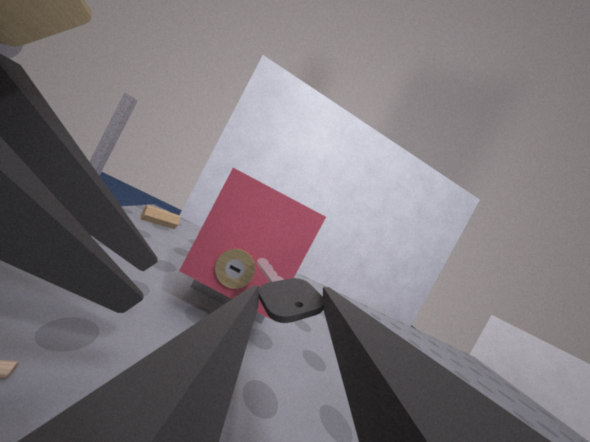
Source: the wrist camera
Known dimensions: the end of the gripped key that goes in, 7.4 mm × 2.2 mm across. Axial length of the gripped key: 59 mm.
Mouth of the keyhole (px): [235, 269]
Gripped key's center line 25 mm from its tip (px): [275, 277]
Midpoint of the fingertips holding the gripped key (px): [290, 295]
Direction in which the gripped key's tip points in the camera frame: [-0.44, -0.24, 0.87]
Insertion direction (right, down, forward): [0.00, -0.02, 1.00]
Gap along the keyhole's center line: 6 mm
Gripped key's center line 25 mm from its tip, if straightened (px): [254, 269]
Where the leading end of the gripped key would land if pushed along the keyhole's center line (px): [262, 257]
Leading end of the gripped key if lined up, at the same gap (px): [232, 271]
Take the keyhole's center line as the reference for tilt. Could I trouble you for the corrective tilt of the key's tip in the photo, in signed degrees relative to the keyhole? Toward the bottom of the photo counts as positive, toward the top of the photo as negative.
+13°
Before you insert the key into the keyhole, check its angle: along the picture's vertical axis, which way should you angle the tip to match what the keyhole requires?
Down
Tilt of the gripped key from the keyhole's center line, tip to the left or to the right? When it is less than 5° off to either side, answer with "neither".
Left
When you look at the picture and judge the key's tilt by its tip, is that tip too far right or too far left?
The tip is too far left.
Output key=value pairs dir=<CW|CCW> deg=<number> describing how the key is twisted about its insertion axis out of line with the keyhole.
dir=CCW deg=27
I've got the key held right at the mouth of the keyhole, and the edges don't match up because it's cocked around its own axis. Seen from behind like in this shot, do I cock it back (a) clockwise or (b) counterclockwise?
a
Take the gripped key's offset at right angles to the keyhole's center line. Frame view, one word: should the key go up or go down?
down
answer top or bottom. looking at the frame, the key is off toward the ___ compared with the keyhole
top
